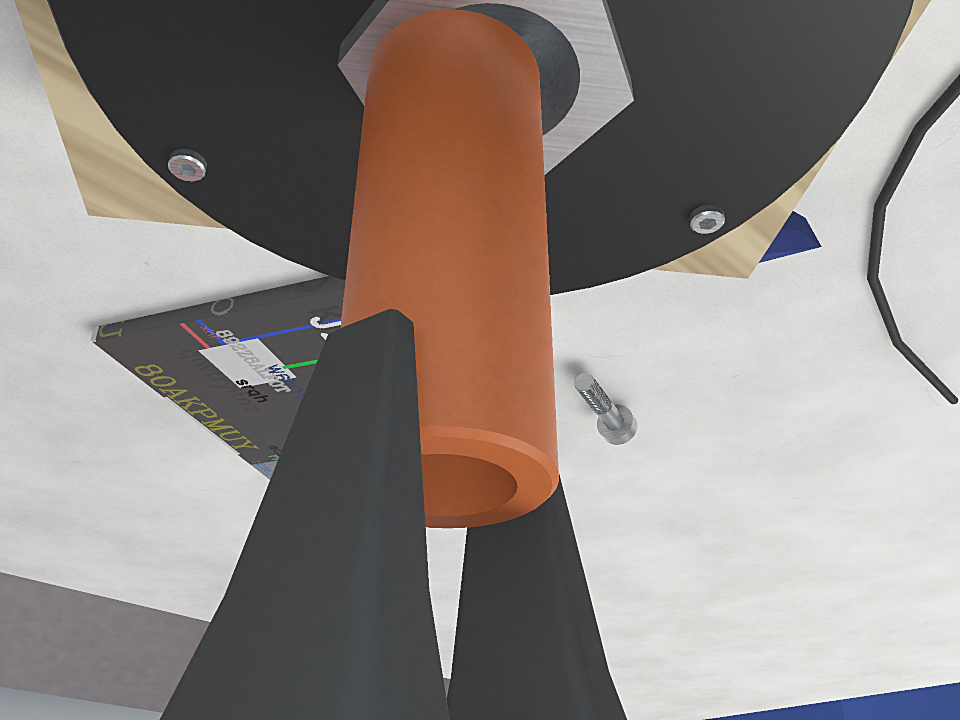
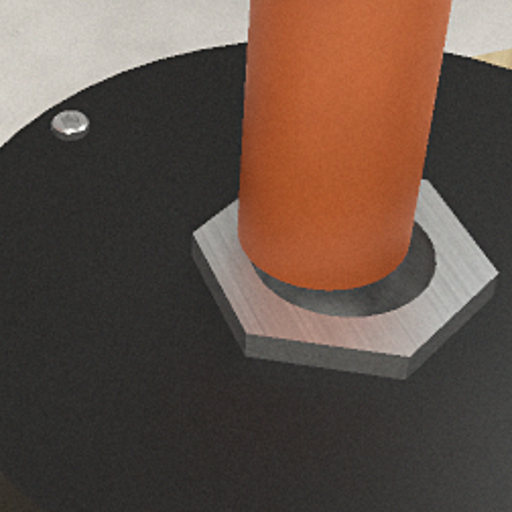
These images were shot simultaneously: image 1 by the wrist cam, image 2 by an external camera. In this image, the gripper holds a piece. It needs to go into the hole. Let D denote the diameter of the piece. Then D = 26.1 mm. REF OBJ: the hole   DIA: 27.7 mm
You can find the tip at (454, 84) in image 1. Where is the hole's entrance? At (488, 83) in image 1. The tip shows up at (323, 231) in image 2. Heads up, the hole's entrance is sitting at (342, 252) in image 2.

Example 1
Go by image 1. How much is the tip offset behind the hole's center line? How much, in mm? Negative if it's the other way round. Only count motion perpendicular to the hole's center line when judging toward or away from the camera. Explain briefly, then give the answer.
Image 1: tip at (454, 84), hole at (488, 83)
Image 2: tip at (323, 231), hole at (342, 252)
Let g be the gap along the axis, d the offset away from image 1's camera, and s the offset to the right in image 1
s ≈ -5.3 mm
In image 1 it looks 0.1 mm out along the axis: 0.64 g + 0.76 d + 0.02 s = 0.1
In image 2 it looks 2.8 mm out along the axis: 0.75 g - 0.39 d - 0.53 s = 2.8
Solving: g = 0.1 mm, d = 0.2 mm
So: +0.2
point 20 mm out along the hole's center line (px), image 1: (488, 179)
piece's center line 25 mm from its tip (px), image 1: (450, 207)
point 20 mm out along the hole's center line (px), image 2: (356, 145)
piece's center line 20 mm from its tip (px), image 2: (335, 124)
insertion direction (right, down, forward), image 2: [0.04, 0.71, 0.71]
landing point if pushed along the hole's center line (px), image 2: (322, 232)
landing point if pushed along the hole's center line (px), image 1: (454, 83)
